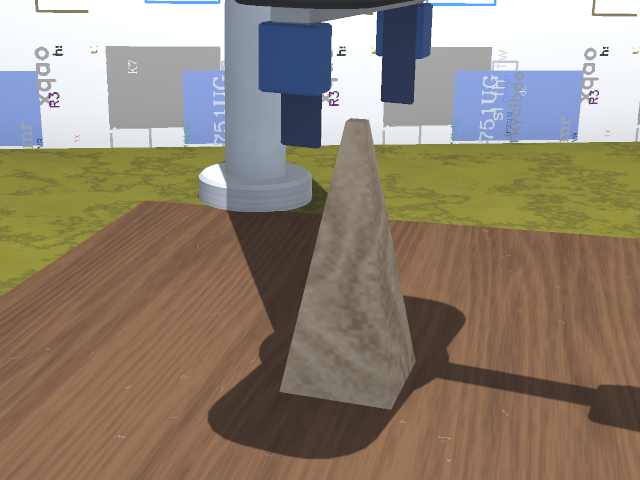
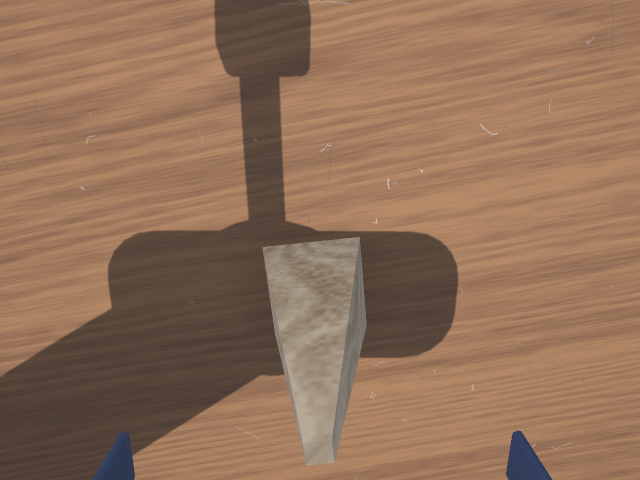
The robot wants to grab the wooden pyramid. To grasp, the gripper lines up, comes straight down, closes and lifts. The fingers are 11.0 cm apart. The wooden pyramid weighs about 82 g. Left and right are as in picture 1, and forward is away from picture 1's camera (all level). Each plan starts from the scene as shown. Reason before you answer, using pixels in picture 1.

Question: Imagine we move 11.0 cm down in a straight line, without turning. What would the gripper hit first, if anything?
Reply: Path of the gripper's tip: (354, 122) to (348, 351)
Height above the table: 12.3 cm to 1.3 cm
After 4.8 cm, the body of the gripper hits the wooden pyramid at (364, 123).
Answer: The wooden pyramid

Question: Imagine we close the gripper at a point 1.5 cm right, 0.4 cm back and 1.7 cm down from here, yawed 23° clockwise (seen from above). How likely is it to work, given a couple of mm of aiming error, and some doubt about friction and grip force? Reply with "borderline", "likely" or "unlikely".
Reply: Open fingertips: (294, 182) and (465, 146)
Their height above the table: 10.6 cm
Way in: clear.
The fingers overlap it by 1.8 cm from their tips.
They meet a corner or a slope.
That's too steep for friction to hold.
Answer: unlikely

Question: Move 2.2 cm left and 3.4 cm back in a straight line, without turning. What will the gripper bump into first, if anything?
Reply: Path of the gripper's tip: (354, 122) to (302, 137)
Height above the table: 12.3 cm to 12.3 cm
Nothing is in the way.
Answer: Nothing
